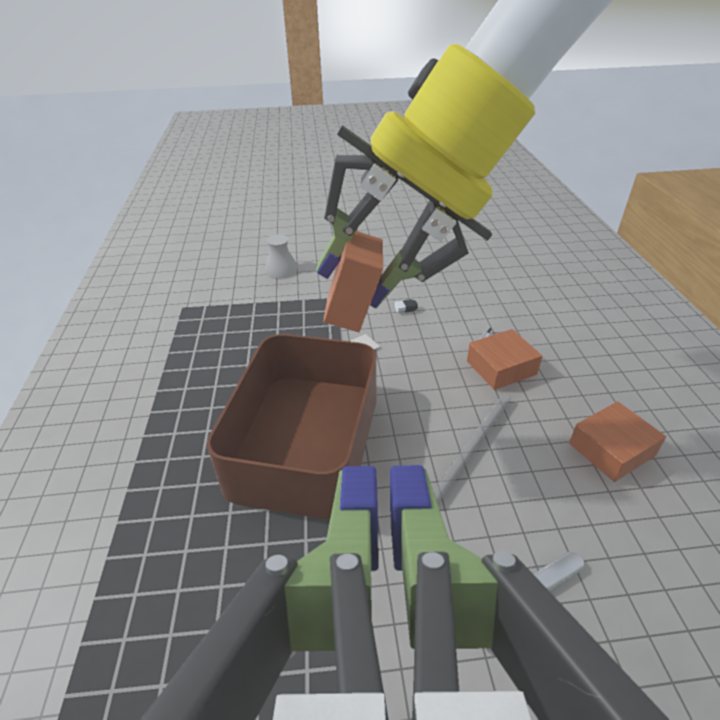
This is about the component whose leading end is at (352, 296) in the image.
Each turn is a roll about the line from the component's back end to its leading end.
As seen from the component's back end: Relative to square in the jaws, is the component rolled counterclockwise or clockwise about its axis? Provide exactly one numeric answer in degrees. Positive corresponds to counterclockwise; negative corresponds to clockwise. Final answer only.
-16

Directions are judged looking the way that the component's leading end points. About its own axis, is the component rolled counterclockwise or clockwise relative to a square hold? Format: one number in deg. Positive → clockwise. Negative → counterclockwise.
16
